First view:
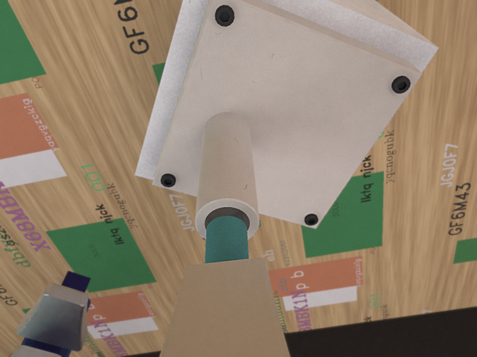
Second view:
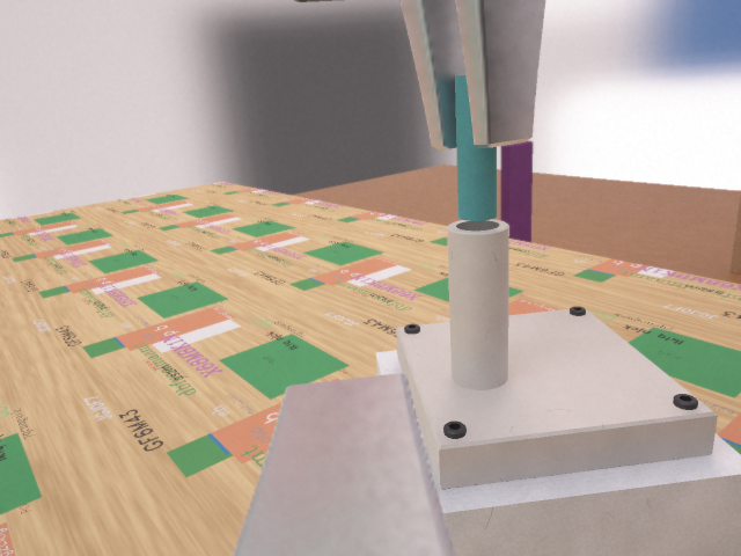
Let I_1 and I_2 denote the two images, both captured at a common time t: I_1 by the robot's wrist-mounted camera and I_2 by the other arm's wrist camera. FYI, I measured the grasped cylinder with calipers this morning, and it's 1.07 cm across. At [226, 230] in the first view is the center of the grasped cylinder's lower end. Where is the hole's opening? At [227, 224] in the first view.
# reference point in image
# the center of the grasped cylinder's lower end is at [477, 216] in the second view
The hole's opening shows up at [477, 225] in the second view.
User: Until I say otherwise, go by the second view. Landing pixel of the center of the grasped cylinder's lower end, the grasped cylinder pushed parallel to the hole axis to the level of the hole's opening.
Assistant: [477, 225]
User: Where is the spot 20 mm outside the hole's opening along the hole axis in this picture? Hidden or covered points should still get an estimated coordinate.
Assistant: [476, 153]
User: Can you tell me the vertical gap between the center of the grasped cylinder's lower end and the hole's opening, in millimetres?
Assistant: 2.6
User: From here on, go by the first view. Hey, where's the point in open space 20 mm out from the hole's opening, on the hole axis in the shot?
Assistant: [227, 285]
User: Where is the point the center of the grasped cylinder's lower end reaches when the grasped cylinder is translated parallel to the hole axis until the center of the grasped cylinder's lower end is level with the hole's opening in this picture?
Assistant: [226, 224]
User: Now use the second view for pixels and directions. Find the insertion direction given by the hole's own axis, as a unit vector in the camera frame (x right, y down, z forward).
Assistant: [0.07, 0.94, 0.32]
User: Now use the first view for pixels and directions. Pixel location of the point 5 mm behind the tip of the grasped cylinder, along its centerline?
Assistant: [226, 244]
